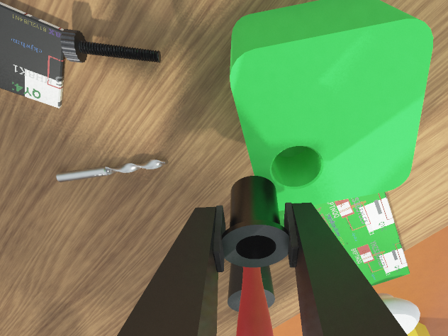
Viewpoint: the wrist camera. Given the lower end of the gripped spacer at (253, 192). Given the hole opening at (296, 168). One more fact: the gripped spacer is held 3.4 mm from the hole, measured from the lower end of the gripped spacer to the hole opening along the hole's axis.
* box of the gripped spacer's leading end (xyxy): [230, 175, 276, 208]
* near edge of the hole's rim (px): (294, 147)
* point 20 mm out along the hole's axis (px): (305, 202)
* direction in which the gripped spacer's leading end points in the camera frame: [-0.09, -0.70, 0.71]
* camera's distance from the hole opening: 12.2 cm
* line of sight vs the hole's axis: 38 deg
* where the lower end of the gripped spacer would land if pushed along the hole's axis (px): (253, 187)
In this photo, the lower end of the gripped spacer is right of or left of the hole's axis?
left
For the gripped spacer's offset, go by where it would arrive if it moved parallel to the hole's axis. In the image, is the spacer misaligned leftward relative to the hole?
Yes
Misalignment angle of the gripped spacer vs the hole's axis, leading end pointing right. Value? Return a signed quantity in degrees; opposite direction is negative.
+1
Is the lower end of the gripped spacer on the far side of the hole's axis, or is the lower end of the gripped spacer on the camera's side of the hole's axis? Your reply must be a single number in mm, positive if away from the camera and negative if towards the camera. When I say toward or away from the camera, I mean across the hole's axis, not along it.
+6
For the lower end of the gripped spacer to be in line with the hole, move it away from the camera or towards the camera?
towards
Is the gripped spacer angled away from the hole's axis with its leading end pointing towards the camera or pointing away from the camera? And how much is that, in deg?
towards, 3 deg
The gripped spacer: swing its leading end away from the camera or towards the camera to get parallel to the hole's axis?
away
